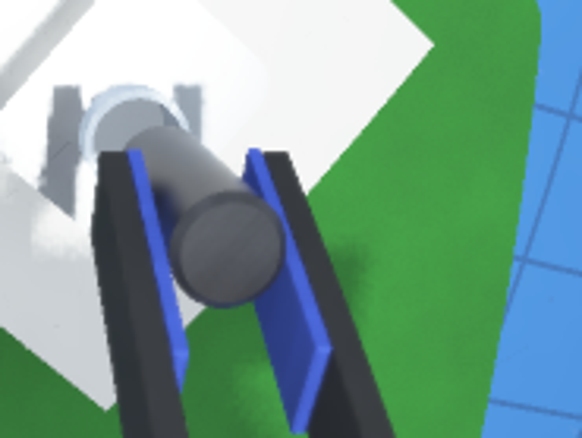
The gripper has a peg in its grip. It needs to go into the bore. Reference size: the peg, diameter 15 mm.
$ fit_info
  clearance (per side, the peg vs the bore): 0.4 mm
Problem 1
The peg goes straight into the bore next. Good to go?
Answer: Yes. It's lined up and straight, so push it straight in.
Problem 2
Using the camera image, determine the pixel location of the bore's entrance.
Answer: (138, 144)
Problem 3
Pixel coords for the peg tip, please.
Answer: (161, 171)
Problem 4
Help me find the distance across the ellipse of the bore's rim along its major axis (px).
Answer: 93 px
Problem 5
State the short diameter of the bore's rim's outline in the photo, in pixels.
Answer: 88 px
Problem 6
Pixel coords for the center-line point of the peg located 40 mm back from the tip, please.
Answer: (222, 243)
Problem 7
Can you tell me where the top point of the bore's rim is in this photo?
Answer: (139, 98)
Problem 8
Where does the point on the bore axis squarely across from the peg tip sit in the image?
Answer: (161, 171)
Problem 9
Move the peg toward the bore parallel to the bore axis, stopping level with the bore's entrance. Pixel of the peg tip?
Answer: (138, 143)
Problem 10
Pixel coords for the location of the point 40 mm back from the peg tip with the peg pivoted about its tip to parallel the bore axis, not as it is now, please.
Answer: (222, 243)
